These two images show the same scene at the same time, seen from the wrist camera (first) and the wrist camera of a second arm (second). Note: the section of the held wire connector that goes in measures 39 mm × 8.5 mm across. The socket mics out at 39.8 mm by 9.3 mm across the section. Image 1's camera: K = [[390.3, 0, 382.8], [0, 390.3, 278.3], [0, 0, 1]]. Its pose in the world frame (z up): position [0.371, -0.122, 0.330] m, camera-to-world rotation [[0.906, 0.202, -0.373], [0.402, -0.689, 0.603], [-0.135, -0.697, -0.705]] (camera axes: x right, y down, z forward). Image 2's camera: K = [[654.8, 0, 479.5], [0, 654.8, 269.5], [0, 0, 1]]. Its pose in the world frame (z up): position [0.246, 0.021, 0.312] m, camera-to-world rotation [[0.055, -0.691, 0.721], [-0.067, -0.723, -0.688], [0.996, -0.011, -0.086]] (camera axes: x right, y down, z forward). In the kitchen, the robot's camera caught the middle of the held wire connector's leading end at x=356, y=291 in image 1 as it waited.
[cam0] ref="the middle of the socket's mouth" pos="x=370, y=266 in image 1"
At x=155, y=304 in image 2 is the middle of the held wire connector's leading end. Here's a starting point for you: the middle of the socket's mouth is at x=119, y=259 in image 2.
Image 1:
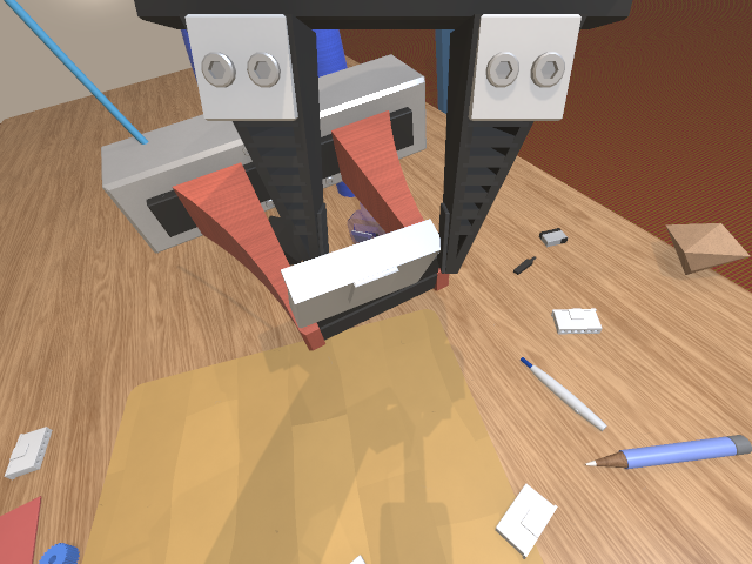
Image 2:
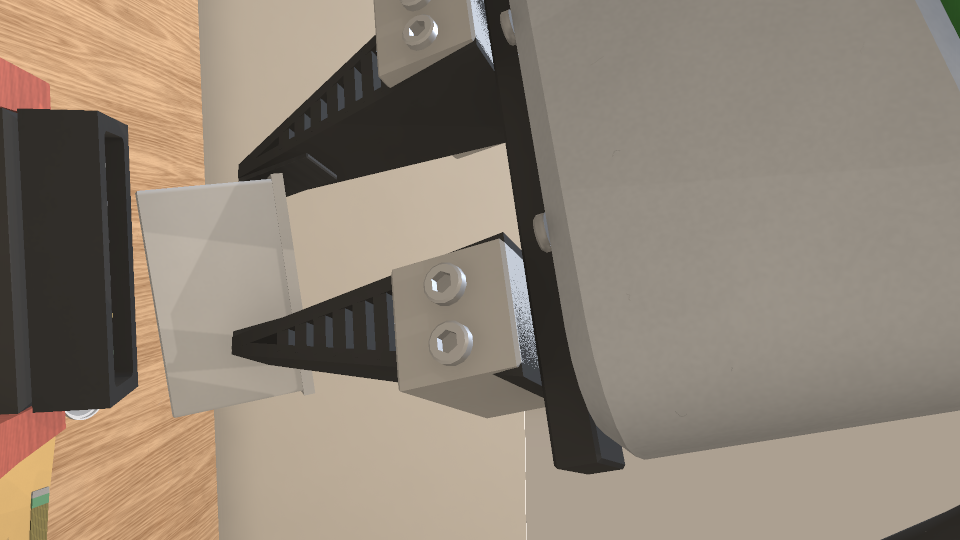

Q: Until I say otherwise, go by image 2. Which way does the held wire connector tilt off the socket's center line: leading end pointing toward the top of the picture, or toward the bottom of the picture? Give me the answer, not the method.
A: down
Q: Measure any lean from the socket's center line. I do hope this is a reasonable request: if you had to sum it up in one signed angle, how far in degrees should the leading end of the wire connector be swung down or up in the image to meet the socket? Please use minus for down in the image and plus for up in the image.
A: +8°
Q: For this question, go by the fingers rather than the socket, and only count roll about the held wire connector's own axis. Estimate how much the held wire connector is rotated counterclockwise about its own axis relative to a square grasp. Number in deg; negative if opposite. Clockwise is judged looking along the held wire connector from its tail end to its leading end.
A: 26
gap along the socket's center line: 3.1 mm
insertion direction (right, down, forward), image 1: [0.01, 0.49, 0.87]
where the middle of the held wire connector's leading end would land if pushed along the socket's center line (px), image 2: x=136, y=305
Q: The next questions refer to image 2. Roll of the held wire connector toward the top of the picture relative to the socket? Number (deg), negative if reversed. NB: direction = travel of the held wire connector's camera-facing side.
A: 1
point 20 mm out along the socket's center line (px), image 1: x=367, y=229
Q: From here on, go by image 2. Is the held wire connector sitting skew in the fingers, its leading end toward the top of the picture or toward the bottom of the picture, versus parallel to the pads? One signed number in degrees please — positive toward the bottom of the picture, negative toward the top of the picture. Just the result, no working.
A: 10
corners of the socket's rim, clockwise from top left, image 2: x=104, y=130, x=123, y=138, x=133, y=375, x=115, y=388
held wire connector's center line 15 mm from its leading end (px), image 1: x=363, y=272
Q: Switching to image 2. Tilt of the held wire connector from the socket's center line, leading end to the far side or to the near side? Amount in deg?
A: 11 degrees to the near side
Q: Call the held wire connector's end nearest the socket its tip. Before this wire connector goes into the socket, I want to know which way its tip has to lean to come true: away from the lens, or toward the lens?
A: Away from the lens
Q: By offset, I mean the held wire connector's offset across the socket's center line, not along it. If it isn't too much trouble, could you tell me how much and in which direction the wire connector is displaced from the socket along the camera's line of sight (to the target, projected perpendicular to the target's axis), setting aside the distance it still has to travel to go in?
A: 8.3 mm away from the camera
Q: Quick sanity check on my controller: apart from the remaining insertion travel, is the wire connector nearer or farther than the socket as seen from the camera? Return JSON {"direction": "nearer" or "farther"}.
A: {"direction": "farther"}
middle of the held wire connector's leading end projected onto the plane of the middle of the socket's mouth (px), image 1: x=357, y=296
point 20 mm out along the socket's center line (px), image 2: x=250, y=257
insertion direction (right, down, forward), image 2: [-0.98, 0.02, -0.21]
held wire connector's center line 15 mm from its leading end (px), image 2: x=246, y=291
